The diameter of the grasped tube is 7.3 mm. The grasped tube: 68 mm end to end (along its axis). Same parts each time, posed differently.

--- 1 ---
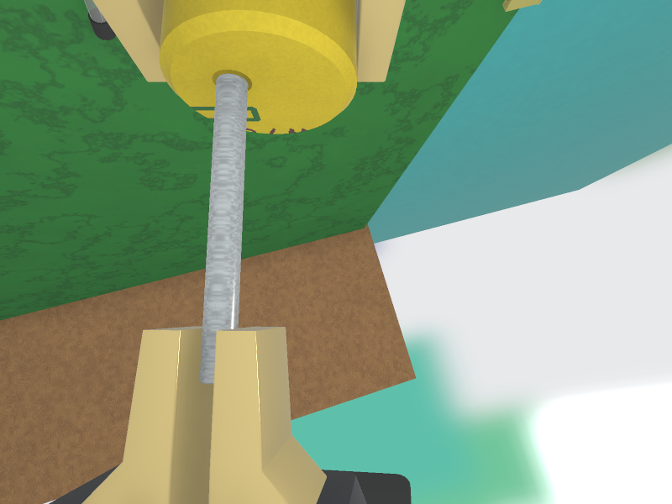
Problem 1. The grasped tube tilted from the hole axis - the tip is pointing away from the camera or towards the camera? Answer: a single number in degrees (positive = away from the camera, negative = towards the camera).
0
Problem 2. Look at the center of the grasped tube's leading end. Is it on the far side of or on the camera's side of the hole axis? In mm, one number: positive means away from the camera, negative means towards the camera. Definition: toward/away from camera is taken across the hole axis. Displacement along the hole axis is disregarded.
0.0
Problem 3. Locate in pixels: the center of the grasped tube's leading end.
(232, 83)
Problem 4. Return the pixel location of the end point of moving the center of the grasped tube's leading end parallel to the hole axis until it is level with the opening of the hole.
(232, 81)
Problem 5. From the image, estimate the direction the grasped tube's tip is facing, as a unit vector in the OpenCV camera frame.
[0.00, -0.99, 0.16]
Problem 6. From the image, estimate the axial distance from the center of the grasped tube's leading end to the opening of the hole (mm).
0.3 mm

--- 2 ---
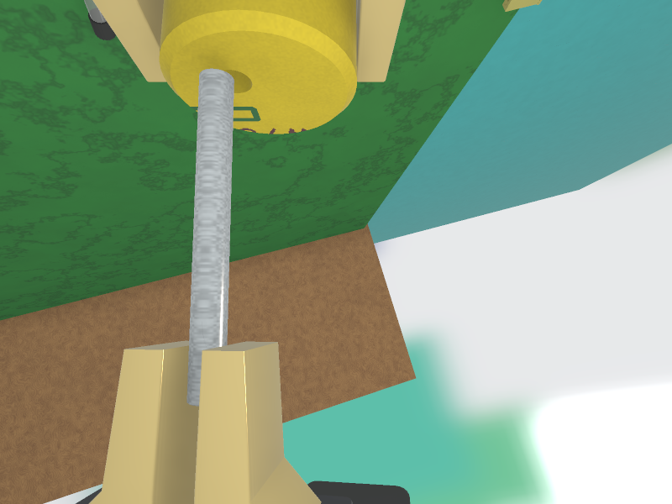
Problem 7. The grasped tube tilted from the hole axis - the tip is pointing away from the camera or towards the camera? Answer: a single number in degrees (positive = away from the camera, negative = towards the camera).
-2
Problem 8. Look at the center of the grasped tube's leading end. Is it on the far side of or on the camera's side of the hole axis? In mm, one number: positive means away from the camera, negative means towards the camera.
-5.9
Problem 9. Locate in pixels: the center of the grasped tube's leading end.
(216, 78)
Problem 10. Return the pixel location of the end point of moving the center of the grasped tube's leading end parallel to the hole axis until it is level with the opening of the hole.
(217, 63)
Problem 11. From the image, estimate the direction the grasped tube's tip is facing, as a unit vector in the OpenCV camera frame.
[-0.01, -0.99, 0.11]
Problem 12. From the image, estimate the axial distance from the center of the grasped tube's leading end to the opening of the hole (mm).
3.6 mm
